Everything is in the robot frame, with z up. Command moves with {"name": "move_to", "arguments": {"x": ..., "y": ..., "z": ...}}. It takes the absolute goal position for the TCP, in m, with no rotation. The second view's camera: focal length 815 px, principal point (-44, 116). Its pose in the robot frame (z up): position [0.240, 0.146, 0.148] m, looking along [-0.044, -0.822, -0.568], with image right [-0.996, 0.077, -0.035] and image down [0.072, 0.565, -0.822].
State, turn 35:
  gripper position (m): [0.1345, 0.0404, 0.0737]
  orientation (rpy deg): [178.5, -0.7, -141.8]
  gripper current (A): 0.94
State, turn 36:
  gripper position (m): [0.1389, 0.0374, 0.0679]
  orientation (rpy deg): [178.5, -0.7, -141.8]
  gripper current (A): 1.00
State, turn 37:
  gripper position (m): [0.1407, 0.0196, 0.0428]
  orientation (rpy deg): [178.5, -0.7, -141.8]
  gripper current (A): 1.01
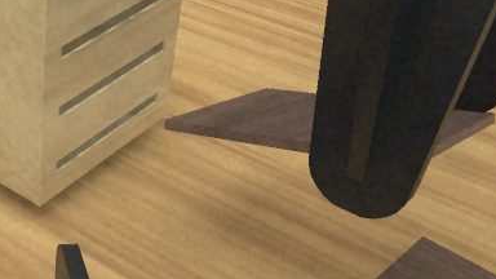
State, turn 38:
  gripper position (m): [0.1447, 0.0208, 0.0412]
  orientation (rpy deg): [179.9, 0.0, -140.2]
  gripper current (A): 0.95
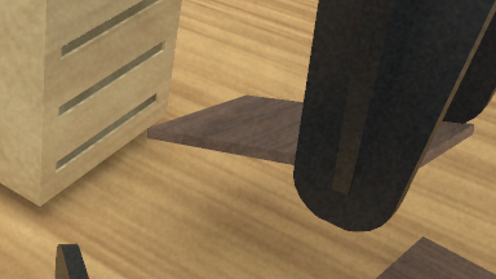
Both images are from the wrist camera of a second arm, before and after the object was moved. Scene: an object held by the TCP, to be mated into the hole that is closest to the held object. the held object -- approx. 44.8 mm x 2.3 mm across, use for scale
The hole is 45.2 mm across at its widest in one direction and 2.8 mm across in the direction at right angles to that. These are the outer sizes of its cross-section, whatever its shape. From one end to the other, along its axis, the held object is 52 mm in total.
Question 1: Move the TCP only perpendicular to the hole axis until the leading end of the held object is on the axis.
{"name": "move_to", "arguments": {"x": 0.1427, "y": 0.0192, "z": 0.0393}}
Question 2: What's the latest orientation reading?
[179.9, 0.0, -140.2]
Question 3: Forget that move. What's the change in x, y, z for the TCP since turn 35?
[0.0102, -0.0196, -0.0325]
